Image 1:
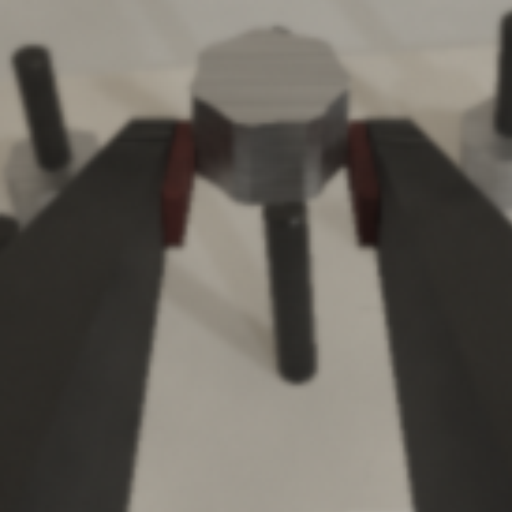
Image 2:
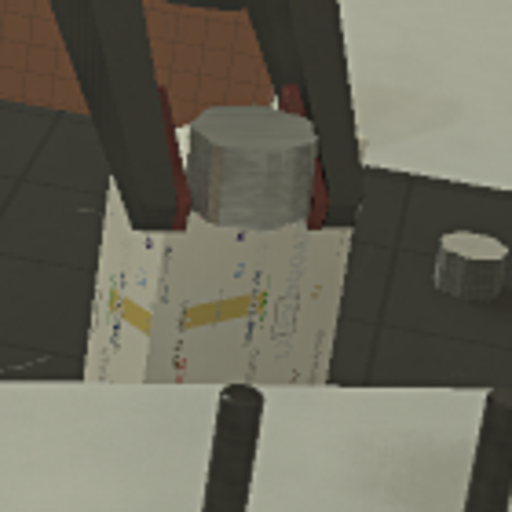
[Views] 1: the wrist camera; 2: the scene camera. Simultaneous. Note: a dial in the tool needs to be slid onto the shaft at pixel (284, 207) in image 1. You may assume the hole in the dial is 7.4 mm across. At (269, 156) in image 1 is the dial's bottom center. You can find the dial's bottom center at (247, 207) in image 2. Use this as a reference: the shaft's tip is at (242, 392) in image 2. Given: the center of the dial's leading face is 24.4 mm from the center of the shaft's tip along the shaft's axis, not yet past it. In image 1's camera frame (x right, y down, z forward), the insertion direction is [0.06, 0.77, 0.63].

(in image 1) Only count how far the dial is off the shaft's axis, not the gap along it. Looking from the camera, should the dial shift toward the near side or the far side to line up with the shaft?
Far side
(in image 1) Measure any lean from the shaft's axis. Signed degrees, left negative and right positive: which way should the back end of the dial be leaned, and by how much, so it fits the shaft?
-4°
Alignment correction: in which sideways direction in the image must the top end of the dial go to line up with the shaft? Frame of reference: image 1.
Left
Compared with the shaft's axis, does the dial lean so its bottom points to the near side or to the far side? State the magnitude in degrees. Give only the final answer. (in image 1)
0 deg
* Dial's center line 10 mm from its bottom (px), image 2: (252, 147)
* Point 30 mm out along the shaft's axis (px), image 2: (271, 214)
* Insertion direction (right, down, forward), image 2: [-0.13, 0.91, 0.39]
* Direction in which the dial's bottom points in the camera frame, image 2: [-0.07, 0.91, 0.41]
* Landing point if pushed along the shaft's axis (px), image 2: (225, 347)
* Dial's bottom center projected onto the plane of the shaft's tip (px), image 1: (280, 285)
